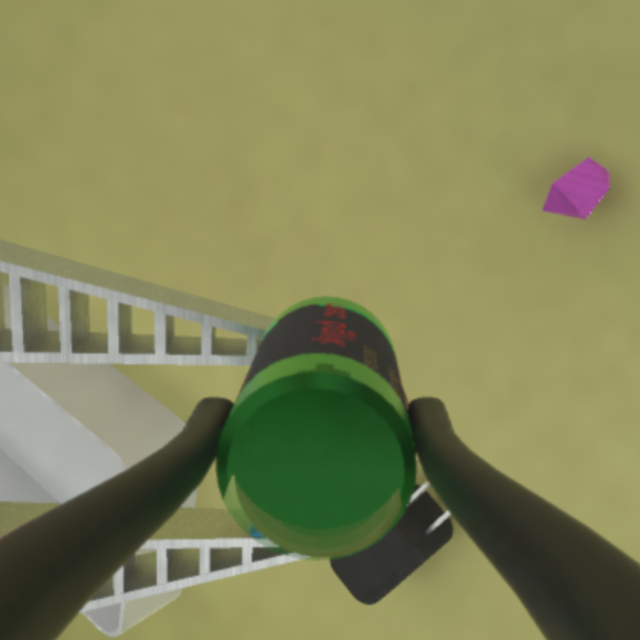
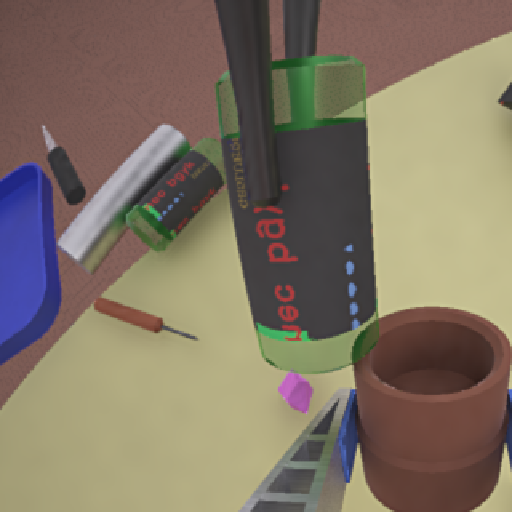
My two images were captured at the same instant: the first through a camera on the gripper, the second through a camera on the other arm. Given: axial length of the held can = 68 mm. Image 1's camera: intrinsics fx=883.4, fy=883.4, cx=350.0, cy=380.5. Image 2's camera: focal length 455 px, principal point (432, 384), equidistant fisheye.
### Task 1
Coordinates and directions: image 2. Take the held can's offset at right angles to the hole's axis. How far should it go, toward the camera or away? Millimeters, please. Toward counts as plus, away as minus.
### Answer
+4.9 mm
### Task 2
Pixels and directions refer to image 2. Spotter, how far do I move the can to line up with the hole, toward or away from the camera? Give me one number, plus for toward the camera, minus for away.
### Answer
+4.9 mm
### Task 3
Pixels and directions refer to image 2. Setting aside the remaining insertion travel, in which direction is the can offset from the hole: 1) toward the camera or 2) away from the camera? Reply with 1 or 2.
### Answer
2
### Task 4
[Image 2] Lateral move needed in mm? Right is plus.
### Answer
28.0 mm
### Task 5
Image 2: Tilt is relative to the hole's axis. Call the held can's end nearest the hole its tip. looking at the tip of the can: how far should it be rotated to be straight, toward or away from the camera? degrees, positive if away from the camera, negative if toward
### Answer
+3°
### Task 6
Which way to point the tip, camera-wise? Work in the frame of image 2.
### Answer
Away from the camera.
